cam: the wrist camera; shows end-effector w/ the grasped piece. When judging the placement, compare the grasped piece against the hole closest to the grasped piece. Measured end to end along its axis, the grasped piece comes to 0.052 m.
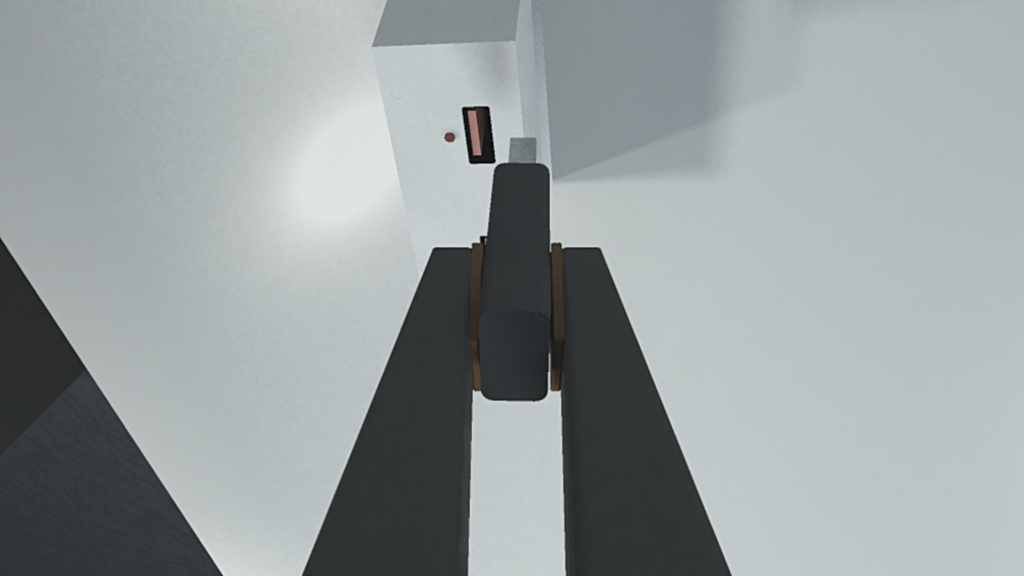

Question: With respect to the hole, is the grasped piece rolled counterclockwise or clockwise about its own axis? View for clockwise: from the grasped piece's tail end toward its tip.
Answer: Clockwise

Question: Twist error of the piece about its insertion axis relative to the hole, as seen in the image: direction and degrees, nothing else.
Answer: clockwise 4.1°

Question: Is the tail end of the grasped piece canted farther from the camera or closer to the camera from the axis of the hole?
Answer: Closer

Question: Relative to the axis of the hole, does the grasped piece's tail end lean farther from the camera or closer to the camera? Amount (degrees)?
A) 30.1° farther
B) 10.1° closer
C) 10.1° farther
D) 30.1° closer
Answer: B

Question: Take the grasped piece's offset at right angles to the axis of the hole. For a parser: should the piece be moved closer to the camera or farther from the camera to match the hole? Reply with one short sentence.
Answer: It should be moved farther from the camera.

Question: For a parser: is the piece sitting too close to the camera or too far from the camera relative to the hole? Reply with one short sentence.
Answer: It is too close to the camera.
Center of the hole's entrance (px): (479, 135)
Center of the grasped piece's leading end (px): (523, 168)
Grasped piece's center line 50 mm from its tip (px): (514, 346)
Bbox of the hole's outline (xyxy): [460, 105, 496, 164]
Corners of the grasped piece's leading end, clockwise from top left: (509, 136), (536, 136), (535, 199), (510, 199)
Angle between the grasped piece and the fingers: 22.6°
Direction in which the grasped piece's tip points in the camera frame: [0.03, -0.56, 0.83]
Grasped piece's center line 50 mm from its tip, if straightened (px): (503, 394)
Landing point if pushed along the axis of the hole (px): (526, 133)
